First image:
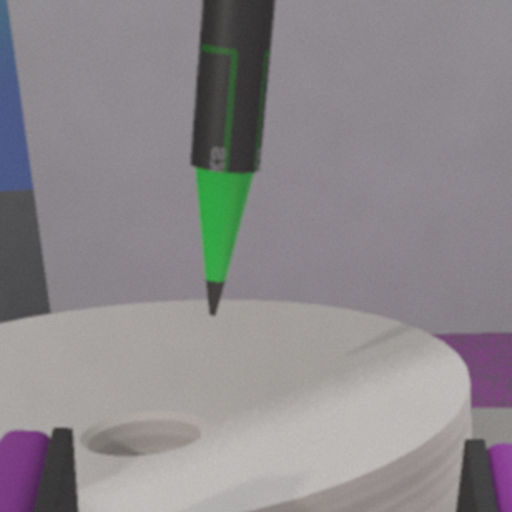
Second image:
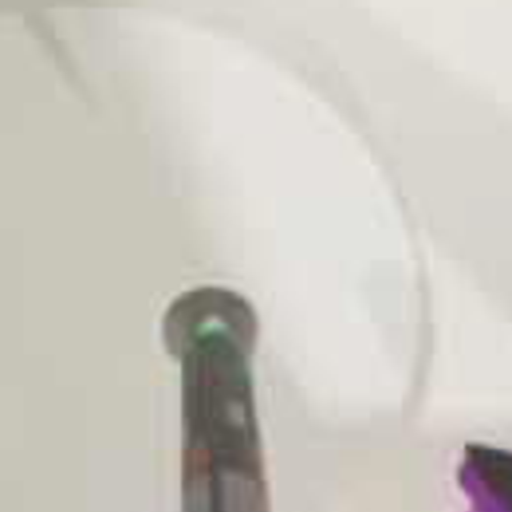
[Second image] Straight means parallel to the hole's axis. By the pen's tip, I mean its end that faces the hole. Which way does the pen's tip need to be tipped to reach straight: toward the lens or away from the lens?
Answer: Toward the lens, by 10°.
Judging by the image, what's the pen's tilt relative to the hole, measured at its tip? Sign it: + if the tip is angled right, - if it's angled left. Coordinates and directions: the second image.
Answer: -2°
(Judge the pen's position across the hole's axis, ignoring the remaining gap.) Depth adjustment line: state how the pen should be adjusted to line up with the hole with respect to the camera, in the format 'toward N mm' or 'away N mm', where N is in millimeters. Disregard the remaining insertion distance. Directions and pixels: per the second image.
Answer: away 11.6 mm
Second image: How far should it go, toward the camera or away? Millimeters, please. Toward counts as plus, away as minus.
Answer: -11.6 mm
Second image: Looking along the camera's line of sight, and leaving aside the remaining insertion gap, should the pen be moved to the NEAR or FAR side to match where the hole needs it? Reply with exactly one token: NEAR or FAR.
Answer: FAR
